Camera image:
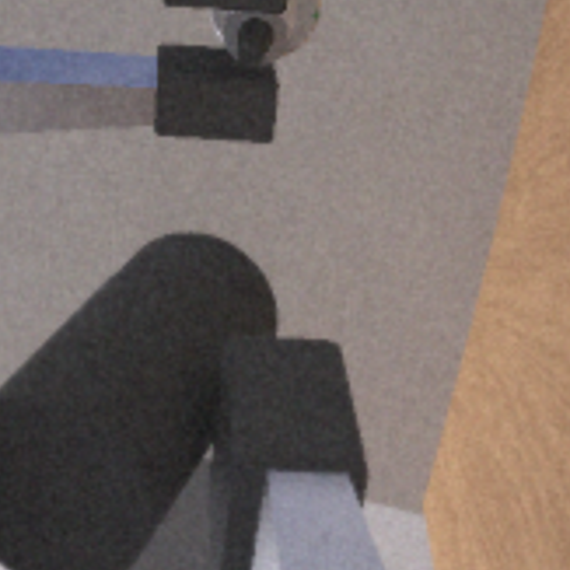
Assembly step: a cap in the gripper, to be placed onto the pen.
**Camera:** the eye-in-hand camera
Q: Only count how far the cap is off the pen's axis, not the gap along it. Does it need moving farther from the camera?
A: No.
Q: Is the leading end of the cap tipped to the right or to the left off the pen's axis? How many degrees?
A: 11.6° right
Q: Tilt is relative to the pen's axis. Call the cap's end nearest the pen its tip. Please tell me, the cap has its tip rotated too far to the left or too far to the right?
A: Too far to the right.
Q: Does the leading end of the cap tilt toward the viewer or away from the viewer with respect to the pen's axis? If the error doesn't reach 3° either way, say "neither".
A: neither
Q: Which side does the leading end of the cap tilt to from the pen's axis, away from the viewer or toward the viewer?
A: away
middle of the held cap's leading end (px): [197, 310]
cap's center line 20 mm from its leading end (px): [117, 409]
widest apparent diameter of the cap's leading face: 168 px
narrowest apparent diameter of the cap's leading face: 147 px
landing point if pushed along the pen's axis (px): [249, 96]
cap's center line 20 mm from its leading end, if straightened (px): [166, 431]
